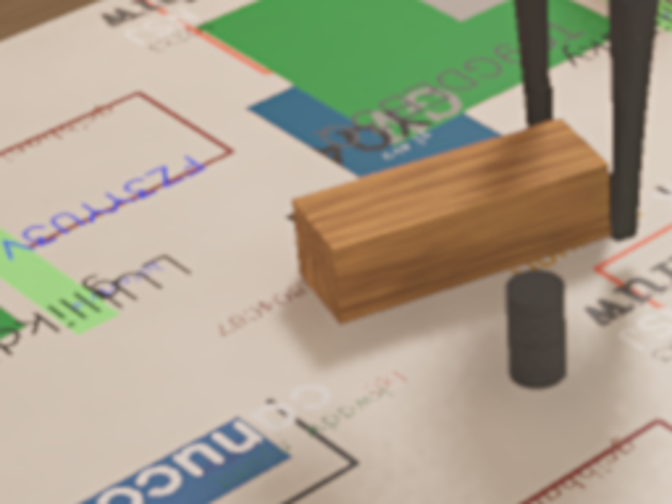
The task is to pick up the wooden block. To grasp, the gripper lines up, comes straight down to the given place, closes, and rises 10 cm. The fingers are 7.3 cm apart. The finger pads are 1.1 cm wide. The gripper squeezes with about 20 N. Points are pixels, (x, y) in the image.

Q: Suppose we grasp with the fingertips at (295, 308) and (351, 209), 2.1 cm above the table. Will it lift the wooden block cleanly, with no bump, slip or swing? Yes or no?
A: No
